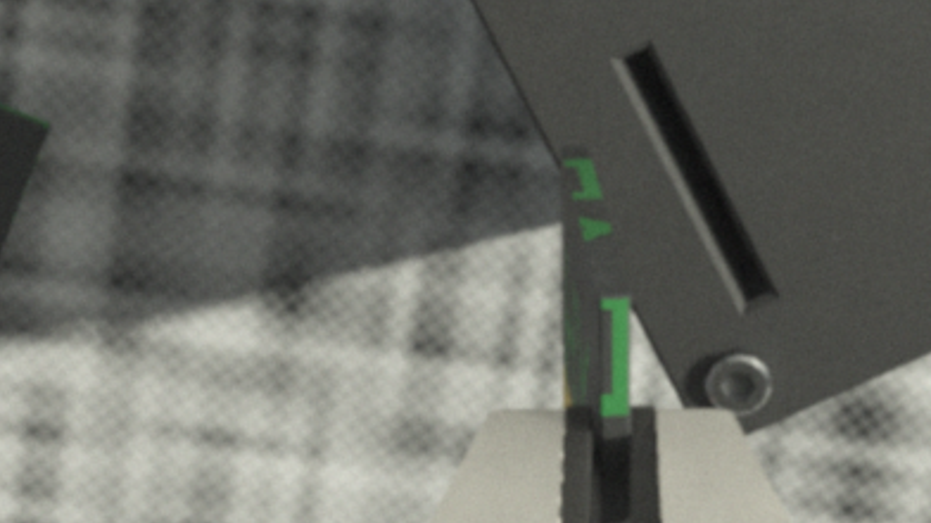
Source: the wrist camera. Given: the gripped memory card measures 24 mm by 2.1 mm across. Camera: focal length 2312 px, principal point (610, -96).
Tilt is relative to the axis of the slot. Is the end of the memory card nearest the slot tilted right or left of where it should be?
left
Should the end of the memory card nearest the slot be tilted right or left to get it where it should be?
right
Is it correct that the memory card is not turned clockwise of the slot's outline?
No
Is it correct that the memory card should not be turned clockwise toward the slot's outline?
Yes
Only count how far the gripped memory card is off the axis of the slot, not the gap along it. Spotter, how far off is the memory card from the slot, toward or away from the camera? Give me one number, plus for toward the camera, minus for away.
-5.2 mm
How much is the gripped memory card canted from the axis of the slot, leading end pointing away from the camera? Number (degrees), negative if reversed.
1.6
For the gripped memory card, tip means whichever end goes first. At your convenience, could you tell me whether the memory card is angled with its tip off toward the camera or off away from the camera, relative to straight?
Away
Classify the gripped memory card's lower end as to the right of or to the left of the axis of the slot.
Left
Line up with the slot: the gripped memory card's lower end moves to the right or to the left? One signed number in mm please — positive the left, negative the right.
-10.5
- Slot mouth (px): (696, 179)
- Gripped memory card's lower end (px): (574, 287)
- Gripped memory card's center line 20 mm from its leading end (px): (598, 390)
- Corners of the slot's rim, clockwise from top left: (620, 61), (646, 49), (770, 294), (745, 306)
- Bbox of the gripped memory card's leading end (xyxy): [560, 145, 588, 427]
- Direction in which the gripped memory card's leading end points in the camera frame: [-0.10, -0.21, 0.97]
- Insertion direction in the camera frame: [-0.01, -0.24, 0.97]
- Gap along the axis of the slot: 9.1 mm
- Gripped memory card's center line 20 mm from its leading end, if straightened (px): (572, 399)
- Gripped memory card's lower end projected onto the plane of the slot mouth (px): (575, 244)
